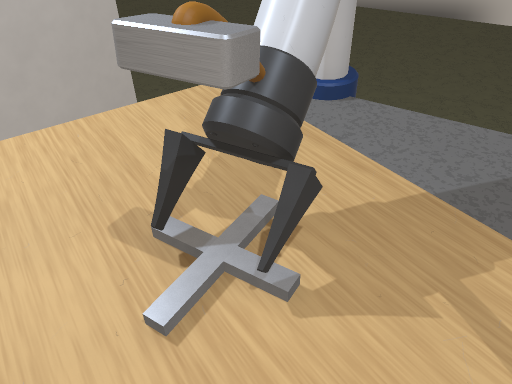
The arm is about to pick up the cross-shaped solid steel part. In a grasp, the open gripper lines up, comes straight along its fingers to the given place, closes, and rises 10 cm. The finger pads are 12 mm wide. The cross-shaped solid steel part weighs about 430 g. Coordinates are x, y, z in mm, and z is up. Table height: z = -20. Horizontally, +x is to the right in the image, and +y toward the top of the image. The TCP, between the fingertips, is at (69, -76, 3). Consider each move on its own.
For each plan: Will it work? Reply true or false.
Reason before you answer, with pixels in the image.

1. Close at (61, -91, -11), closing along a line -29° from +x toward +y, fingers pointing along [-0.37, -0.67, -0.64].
Open fingertips: (147, 256) and (247, 301)
Their height above the table: 9 mm
Way in: clear.
The fingers overlap it by 10 mm from their tips.
Width at the pads: 18 mm
Once gripped, the pads press on it head-on.
Weight: about 430 g
Center of mass: (221, 254)
The pads can hold that.
Answer: true

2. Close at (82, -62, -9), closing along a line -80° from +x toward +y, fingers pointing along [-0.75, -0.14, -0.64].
Open fingertips: (219, 211) and (233, 292)
Their height above the table: 11 mm
Way in: clear.
The fingers overlap it by 8 mm from their tips.
They meet a corner or a slope.
That's too steep for friction to hold.
Answer: false

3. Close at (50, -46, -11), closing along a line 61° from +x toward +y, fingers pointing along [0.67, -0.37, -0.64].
Open fingertips: (151, 272) and (217, 205)
Their height above the table: 9 mm
Way in: clear.
The fingers overlap it by 11 mm from their tips.
Width at the pads: 19 mm
Once gripped, the pads press on it head-on.
Weight: about 430 g
Center of mass: (221, 254)
The pads can hold that.
Answer: true
